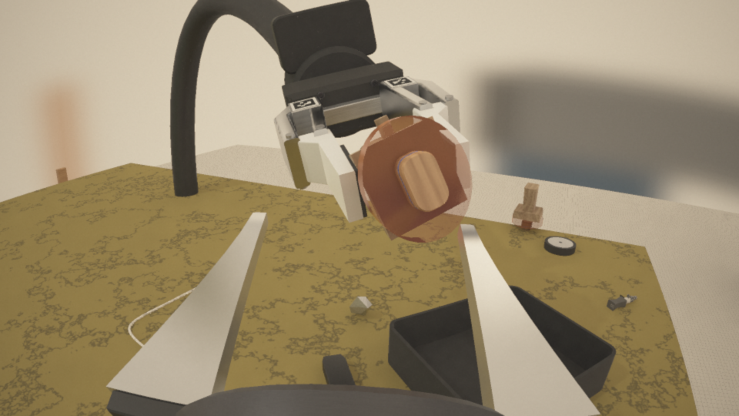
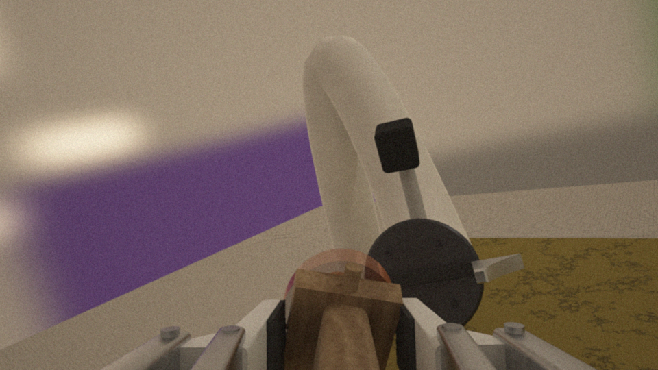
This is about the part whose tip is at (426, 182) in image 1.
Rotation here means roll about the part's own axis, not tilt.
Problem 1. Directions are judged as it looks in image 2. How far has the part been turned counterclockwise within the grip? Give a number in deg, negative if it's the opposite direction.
-11
